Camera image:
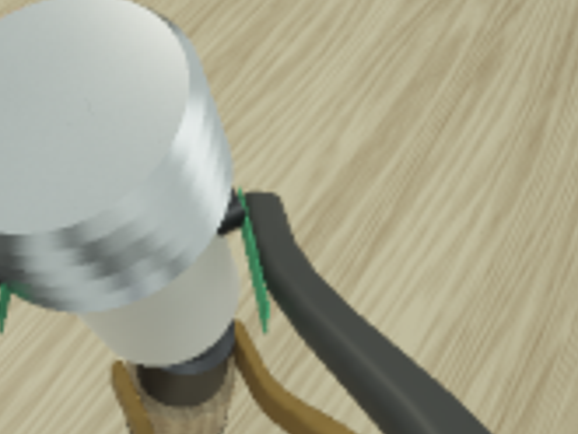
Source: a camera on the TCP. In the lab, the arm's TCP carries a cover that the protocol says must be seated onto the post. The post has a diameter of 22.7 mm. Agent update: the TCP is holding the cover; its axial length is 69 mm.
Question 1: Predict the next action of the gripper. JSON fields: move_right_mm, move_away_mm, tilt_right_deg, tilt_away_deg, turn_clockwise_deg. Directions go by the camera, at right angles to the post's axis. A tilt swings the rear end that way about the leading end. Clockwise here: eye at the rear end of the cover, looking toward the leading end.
{"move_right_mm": 5.5, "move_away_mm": 0.9, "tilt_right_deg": 15, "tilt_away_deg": 8, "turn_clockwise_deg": 0}

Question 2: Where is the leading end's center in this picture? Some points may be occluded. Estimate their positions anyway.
[163, 292]

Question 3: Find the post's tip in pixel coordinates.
[186, 325]

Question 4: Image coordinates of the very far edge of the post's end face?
[188, 289]

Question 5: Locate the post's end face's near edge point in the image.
[183, 362]

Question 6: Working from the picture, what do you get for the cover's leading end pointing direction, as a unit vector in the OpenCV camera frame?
[0.27, 0.50, 0.82]

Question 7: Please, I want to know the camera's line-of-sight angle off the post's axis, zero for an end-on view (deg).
29

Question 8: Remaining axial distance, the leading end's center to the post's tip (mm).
15.2 mm

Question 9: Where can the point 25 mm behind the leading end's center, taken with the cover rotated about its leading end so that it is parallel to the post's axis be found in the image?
[167, 224]

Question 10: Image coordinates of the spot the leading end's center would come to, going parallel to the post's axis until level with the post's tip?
[161, 326]
